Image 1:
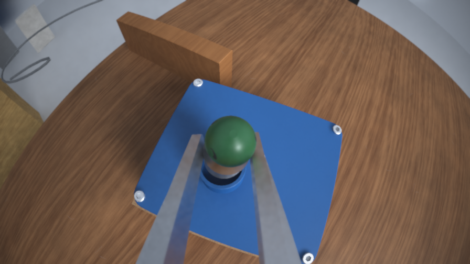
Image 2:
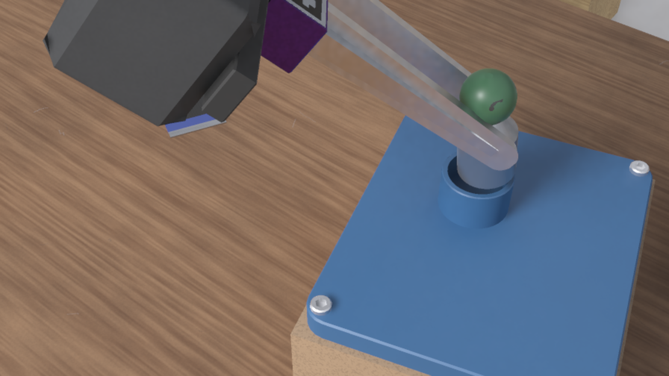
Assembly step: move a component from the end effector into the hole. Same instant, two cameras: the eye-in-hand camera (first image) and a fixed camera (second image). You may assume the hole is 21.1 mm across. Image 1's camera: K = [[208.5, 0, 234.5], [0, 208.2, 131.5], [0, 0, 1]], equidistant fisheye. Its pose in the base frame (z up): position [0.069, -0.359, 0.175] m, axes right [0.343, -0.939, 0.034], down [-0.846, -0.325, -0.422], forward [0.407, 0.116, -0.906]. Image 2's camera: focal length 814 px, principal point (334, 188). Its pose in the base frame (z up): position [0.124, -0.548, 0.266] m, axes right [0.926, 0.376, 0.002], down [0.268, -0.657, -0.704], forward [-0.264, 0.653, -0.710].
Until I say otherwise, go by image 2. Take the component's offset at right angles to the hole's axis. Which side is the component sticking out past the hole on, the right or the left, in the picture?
right
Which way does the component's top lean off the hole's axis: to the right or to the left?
left
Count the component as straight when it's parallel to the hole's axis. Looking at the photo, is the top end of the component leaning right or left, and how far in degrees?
Left, 6°
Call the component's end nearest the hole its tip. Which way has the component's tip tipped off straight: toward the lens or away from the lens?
Away from the lens, by 6°.
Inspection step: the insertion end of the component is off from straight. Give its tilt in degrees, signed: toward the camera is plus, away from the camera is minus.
-6°
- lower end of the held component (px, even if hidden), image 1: (223, 159)
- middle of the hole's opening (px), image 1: (221, 164)
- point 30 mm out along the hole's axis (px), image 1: (219, 142)
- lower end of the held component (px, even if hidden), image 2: (486, 167)
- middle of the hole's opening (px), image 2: (478, 172)
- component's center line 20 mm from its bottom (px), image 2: (487, 126)
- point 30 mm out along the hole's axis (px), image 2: (490, 103)
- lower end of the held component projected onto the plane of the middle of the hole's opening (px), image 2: (485, 174)
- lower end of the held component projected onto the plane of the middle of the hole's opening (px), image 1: (223, 160)
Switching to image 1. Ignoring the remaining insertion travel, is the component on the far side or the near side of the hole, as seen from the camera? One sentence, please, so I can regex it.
It is on the far side.
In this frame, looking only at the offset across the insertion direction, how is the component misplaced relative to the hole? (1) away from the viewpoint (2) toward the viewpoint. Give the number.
1
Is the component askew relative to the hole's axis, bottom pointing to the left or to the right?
left
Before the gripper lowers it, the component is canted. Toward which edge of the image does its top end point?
Right
